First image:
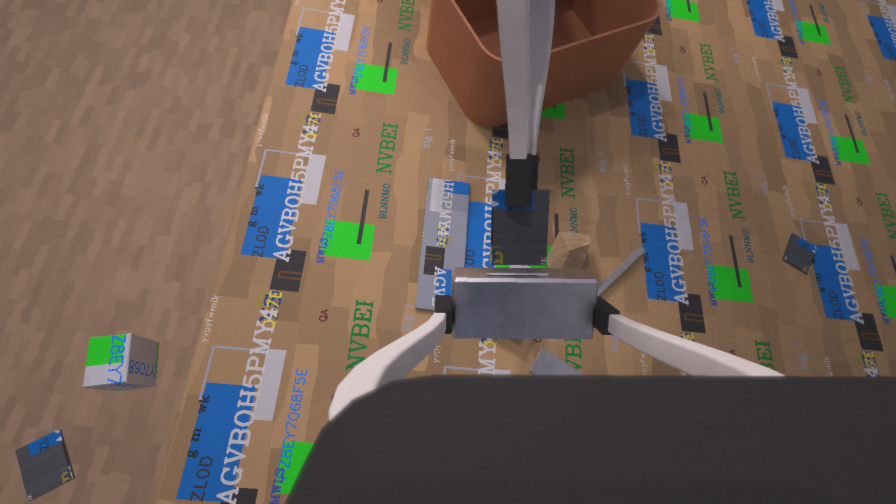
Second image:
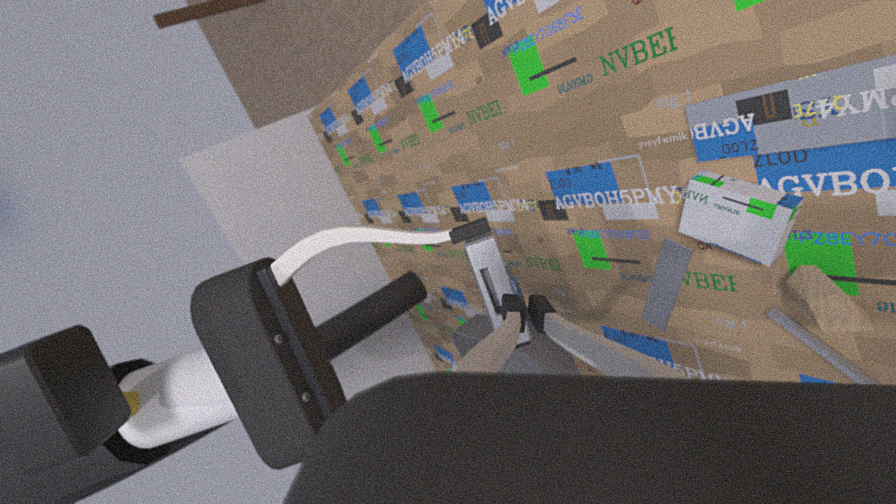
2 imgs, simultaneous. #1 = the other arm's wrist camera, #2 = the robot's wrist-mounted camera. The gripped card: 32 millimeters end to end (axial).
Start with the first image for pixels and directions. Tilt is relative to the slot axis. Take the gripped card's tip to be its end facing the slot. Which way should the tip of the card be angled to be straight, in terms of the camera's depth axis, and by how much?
Away from the camera, 5.2°
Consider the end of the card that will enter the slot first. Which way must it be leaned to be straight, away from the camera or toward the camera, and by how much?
Away from the camera, 5.2°
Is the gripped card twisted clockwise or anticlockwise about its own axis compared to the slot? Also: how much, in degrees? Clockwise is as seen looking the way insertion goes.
1.2° clockwise
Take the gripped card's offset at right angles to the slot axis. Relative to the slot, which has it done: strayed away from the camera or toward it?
away
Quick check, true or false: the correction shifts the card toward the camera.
True
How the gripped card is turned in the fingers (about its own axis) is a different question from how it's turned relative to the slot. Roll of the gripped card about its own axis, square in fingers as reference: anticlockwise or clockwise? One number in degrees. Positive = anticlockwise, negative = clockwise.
+21.1
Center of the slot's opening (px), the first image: (518, 274)
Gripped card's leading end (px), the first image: (517, 264)
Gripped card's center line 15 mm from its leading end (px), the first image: (519, 230)
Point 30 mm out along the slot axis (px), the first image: (523, 201)
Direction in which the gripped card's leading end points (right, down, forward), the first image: [-0.01, 0.99, 0.16]
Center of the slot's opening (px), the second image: (491, 292)
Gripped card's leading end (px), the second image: (513, 288)
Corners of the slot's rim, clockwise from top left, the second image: (480, 270), (486, 268), (502, 313), (497, 315)
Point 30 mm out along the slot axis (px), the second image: (492, 313)
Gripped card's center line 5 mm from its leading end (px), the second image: (514, 291)
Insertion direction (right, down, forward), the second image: [0.08, -0.22, 0.97]
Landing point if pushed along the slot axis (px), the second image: (513, 287)
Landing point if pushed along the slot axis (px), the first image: (517, 267)
